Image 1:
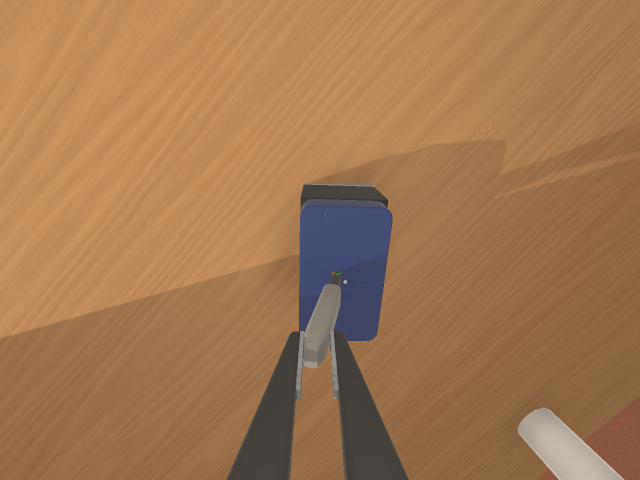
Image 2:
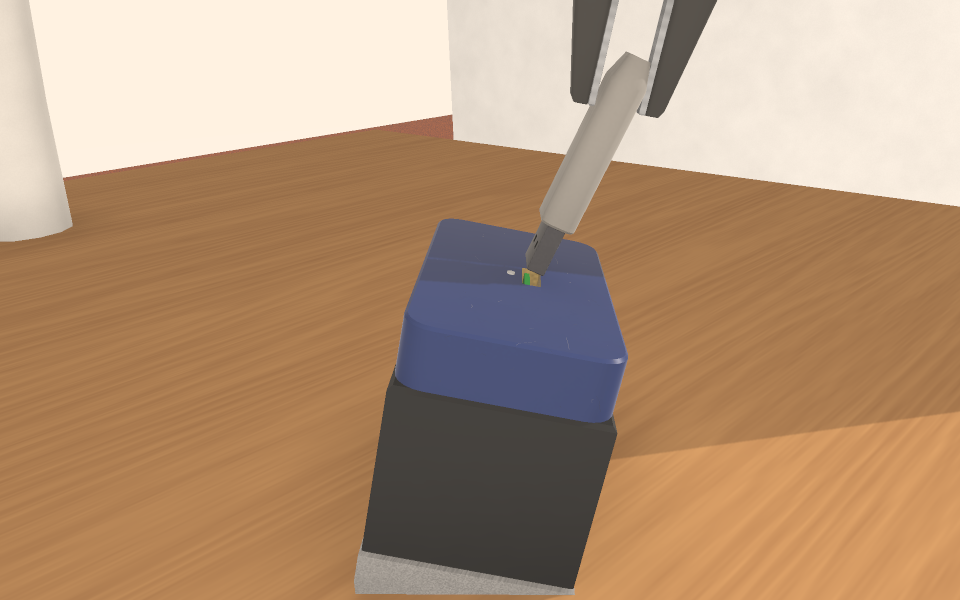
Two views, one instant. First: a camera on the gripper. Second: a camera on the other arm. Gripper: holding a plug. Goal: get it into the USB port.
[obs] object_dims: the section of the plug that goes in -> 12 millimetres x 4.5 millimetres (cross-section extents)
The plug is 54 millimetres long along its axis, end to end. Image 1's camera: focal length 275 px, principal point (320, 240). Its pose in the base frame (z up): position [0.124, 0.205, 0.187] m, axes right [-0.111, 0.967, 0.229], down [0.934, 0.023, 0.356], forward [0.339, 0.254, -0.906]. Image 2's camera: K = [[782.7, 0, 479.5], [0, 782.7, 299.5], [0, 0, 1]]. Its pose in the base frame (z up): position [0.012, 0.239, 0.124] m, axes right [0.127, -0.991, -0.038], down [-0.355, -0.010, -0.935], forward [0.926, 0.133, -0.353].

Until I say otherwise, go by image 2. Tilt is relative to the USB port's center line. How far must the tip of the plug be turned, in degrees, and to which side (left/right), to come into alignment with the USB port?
14 degrees, right
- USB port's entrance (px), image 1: (335, 281)
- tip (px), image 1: (336, 284)
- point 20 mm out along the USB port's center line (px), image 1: (338, 302)
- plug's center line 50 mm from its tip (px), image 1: (313, 351)
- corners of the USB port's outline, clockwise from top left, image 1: (332, 271), (340, 271), (339, 291), (331, 290)
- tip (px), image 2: (533, 265)
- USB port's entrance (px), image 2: (531, 277)
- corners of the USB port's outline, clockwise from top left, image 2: (522, 267), (540, 271), (541, 287), (522, 283)
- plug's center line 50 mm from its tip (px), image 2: (629, 73)
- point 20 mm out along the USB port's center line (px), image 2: (548, 199)
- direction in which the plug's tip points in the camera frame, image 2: [-0.41, 0.85, 0.33]
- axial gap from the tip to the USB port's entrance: 3 mm
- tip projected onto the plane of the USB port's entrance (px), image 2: (531, 277)
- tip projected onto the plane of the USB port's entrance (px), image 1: (335, 281)
